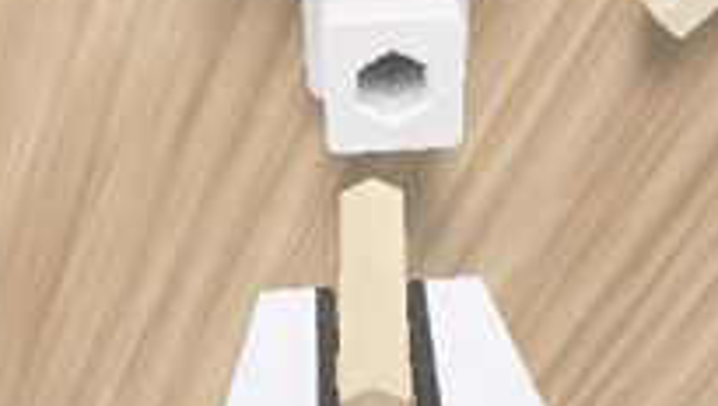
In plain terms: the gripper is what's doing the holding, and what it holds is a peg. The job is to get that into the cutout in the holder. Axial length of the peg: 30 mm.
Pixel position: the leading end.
(373, 204)
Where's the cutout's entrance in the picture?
(393, 87)
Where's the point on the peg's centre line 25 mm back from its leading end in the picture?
(374, 370)
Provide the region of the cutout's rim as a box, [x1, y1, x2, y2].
[357, 54, 429, 120]
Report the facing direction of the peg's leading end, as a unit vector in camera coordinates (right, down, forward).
[0.07, -0.63, 0.77]
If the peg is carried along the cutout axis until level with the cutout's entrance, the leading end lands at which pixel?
(372, 195)
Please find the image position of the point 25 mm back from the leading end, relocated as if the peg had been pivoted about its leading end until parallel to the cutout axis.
(386, 365)
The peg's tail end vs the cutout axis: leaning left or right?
left
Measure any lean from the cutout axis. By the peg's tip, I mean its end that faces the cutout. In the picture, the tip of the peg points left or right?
right
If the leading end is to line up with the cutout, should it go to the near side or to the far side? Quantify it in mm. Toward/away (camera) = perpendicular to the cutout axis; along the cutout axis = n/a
near side, 13 mm
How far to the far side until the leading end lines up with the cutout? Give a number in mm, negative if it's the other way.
-13
